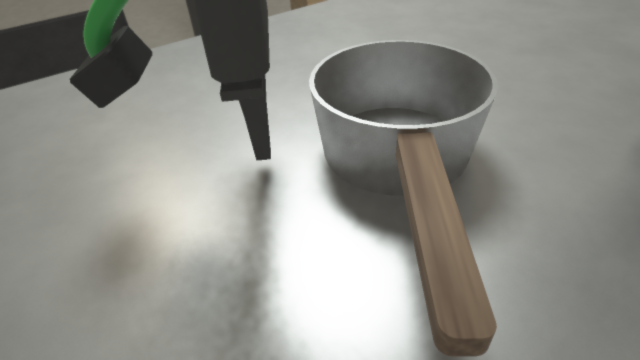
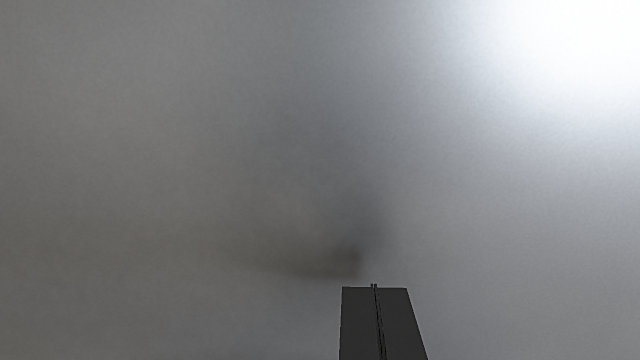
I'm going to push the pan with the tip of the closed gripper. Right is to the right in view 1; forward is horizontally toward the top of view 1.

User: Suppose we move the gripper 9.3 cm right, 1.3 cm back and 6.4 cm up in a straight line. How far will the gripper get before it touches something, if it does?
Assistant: About 4.3 cm
